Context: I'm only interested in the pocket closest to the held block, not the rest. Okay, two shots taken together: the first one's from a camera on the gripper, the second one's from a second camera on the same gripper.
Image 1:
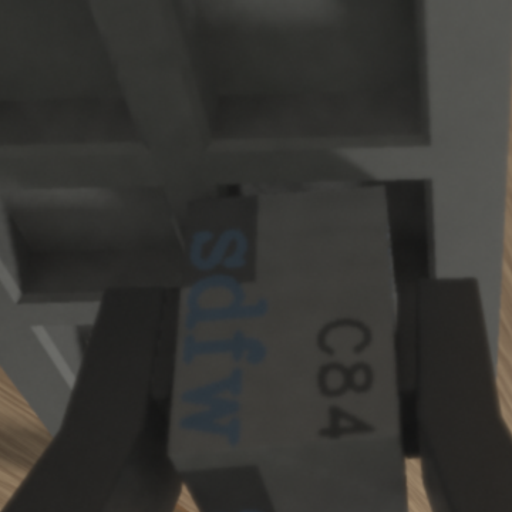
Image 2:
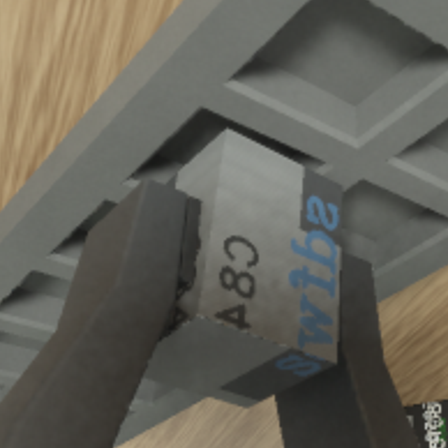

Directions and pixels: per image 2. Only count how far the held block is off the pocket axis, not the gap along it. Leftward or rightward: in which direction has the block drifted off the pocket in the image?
Rightward
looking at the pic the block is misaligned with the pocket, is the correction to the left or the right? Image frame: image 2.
to the left
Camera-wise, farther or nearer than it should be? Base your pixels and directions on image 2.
Farther
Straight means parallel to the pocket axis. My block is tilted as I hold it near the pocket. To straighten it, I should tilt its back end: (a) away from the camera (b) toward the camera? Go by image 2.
a
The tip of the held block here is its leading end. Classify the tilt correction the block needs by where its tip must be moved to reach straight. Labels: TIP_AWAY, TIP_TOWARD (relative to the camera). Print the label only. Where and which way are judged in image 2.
TIP_TOWARD
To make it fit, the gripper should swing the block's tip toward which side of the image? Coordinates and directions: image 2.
Left
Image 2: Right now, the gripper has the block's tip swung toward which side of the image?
Right
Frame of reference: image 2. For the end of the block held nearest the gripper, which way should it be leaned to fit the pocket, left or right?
right
